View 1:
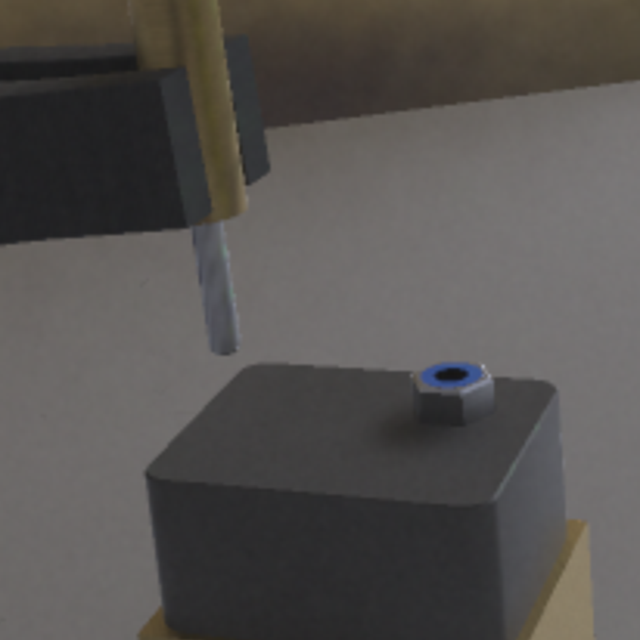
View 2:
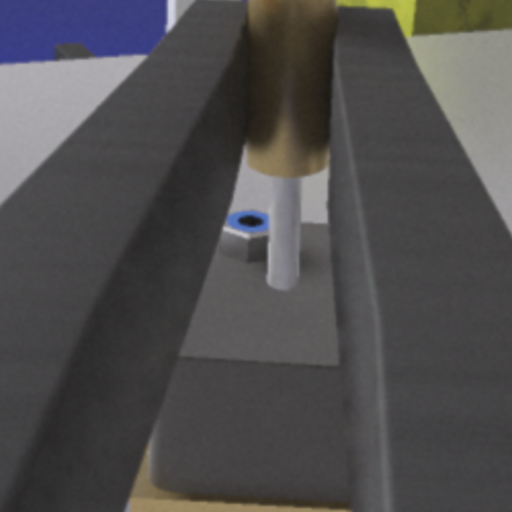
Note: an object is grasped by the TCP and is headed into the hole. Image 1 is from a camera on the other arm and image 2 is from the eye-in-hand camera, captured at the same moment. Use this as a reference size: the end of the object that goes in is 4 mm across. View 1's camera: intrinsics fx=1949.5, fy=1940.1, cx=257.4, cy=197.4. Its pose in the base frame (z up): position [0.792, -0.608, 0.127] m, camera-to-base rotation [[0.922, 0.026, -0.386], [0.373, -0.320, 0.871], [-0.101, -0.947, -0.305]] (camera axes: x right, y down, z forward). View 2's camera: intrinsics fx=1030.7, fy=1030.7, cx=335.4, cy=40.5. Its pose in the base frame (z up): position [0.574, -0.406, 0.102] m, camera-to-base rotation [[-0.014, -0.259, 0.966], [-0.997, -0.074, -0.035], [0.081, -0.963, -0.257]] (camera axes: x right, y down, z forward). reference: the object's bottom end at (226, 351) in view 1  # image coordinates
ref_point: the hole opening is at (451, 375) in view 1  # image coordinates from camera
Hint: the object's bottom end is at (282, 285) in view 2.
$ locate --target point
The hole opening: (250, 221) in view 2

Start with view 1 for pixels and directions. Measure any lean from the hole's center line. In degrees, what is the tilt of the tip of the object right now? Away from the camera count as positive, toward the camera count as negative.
-3°
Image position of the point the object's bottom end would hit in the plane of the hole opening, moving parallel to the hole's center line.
(229, 380)
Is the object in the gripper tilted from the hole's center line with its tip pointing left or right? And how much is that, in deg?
Right, 2°
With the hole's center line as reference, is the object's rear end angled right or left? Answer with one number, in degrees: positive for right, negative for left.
-2
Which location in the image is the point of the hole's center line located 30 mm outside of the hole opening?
(433, 140)
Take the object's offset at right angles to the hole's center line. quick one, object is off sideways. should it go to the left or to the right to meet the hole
to the right
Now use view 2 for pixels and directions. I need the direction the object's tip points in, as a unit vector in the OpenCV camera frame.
[-0.05, 0.95, 0.31]
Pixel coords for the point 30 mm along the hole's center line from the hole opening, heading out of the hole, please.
(262, 36)
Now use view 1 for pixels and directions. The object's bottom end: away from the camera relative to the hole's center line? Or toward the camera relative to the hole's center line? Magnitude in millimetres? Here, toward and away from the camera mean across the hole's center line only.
Away, 4.8 mm
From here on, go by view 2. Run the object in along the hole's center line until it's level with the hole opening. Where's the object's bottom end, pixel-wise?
(280, 312)
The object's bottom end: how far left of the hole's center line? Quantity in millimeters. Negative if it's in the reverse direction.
-5.1
